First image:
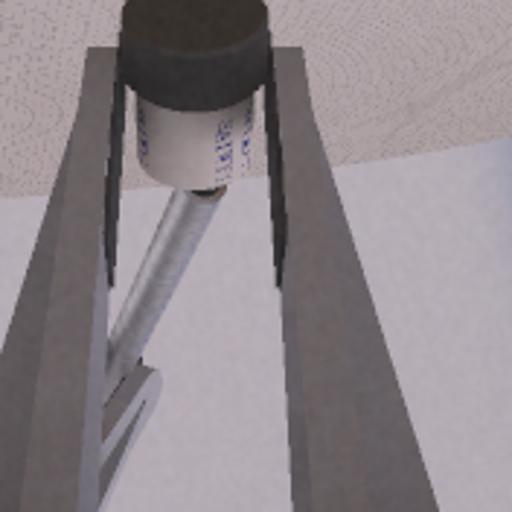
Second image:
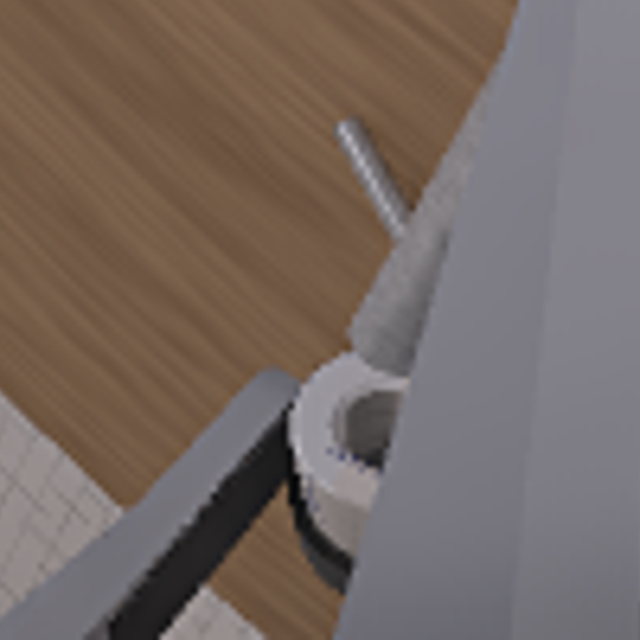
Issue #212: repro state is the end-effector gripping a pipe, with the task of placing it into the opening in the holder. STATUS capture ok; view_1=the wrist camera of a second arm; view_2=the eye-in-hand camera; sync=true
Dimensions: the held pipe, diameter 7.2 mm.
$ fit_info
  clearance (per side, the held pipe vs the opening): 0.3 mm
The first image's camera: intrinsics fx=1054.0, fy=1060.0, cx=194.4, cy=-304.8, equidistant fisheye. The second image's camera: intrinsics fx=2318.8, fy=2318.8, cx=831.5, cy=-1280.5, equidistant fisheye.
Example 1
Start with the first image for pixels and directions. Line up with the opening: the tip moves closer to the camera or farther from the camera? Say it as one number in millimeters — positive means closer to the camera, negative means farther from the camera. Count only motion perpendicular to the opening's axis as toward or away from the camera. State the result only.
+4
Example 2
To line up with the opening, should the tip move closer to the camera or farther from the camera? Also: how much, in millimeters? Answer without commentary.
4 mm closer
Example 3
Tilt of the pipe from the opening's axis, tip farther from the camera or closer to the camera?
closer
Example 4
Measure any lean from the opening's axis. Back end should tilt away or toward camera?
toward
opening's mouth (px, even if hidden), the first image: (194, 153)
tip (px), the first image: (203, 183)
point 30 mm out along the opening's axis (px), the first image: (194, 295)
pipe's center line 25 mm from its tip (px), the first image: (167, 257)
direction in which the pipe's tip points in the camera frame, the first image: [0.22, -0.82, -0.52]
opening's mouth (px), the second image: (387, 426)
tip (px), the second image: (393, 340)
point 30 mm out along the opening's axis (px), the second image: (365, 270)
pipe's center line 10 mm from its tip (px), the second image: (429, 277)
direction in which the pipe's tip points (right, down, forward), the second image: [-0.39, 0.89, 0.22]
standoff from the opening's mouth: 9 mm
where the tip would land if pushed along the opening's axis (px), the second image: (398, 385)
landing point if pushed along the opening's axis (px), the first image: (203, 135)
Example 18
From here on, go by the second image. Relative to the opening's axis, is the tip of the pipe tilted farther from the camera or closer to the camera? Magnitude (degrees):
6 deg closer
